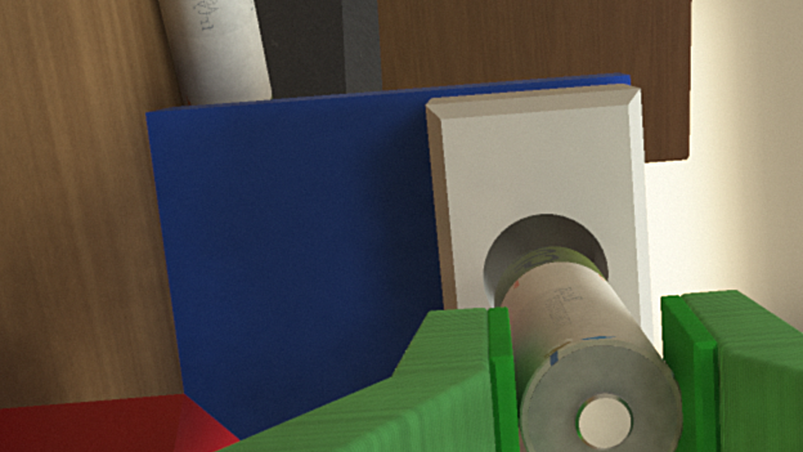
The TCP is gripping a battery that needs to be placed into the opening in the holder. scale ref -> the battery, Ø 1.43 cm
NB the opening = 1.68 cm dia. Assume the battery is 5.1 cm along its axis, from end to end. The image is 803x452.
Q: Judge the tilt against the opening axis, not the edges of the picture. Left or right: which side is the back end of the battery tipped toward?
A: Right
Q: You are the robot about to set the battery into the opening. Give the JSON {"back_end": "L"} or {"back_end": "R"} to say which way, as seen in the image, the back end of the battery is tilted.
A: {"back_end": "R"}
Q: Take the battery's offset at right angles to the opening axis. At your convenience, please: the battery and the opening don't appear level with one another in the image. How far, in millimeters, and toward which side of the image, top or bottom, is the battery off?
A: Toward the bottom, 1.2 mm
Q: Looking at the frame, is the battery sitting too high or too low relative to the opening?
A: Too low
